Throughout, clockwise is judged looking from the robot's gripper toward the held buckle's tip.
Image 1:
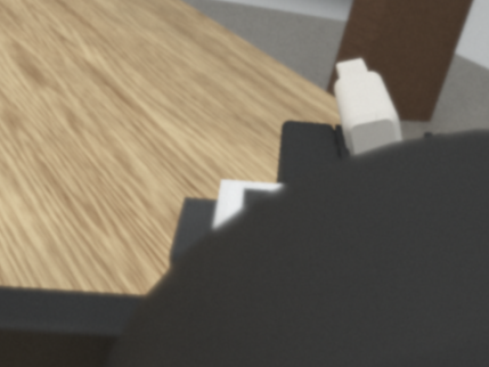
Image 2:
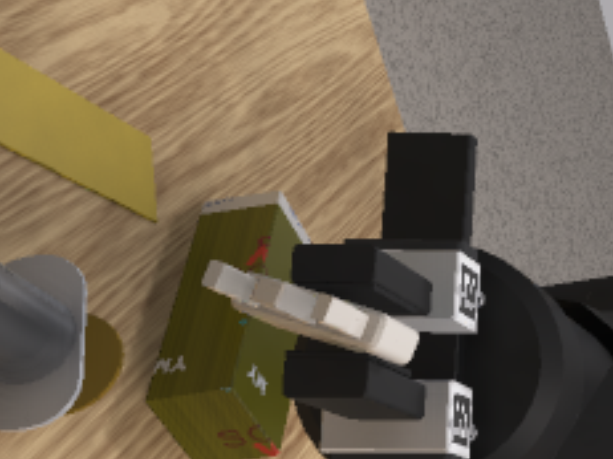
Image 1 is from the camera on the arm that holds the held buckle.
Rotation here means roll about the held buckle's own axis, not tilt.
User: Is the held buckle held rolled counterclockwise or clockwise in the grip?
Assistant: Counterclockwise
